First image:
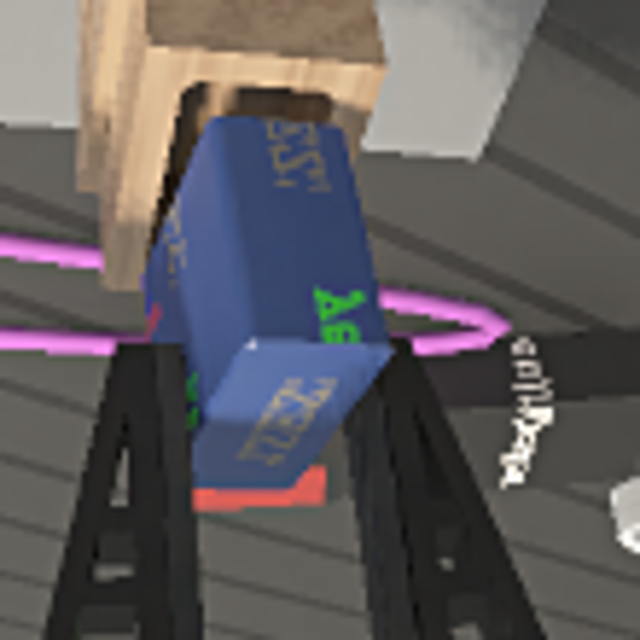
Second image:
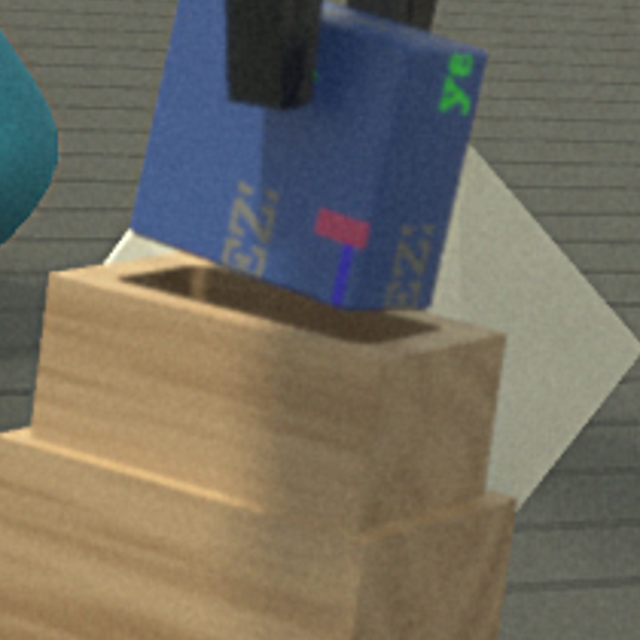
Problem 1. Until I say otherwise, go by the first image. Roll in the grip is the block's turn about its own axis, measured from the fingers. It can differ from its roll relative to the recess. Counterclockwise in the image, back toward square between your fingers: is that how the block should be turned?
Yes
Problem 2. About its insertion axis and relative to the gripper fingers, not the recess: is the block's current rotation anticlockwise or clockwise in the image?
clockwise
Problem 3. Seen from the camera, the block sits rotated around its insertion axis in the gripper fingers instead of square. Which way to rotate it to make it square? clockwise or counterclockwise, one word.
counterclockwise
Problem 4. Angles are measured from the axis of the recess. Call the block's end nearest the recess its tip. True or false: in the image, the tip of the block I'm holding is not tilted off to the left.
False
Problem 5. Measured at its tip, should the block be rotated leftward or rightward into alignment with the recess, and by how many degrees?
Rightward, 3.3°
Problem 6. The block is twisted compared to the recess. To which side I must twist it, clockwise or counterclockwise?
Counterclockwise
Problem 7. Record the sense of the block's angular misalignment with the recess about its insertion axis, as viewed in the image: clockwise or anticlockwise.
clockwise
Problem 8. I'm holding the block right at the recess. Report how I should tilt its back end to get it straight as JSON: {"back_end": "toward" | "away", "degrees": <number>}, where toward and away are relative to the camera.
{"back_end": "toward", "degrees": 4.3}
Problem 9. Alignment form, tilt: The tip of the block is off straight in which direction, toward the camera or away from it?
The tip is off straight by 4.3° toward the camera.
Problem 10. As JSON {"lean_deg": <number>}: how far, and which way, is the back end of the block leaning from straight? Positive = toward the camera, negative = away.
{"lean_deg": -4.3}
